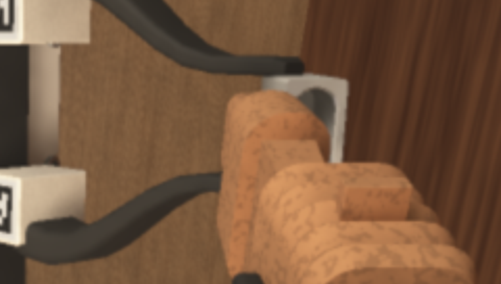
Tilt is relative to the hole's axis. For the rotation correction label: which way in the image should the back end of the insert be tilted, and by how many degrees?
Left, 3°
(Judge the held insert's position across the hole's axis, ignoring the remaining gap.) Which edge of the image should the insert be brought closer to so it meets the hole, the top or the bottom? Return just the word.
bottom
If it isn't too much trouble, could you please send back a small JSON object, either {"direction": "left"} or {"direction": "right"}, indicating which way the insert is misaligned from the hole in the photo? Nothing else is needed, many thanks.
{"direction": "left"}
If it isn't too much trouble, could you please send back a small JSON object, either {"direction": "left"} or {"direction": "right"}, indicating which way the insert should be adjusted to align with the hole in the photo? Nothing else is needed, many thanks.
{"direction": "right"}
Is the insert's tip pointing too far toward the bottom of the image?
No
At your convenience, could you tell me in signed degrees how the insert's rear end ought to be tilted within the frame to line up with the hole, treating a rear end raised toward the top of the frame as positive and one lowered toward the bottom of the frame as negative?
+17°
